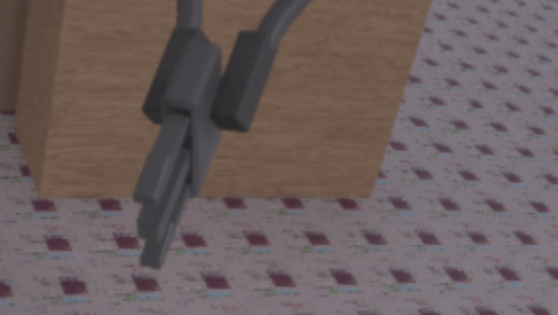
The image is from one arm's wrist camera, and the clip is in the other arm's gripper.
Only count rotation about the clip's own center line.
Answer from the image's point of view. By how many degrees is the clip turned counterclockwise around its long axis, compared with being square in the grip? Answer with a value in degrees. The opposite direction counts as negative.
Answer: -20
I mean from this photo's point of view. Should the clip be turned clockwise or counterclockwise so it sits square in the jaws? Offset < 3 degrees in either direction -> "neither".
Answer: counterclockwise
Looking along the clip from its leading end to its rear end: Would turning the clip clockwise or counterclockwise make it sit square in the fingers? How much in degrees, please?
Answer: 20 degrees counterclockwise
